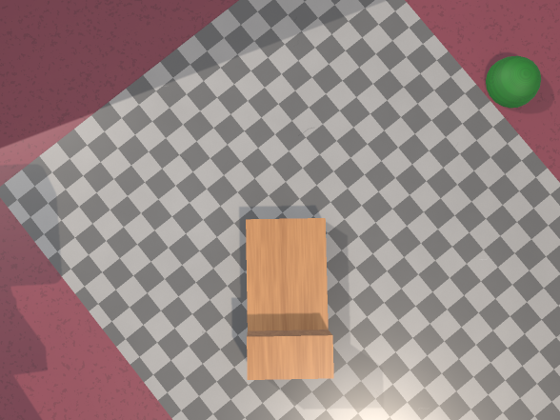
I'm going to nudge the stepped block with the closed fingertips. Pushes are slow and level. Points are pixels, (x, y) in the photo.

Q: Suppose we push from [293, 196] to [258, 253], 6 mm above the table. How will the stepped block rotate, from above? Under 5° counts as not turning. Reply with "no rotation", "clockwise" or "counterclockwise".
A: counterclockwise
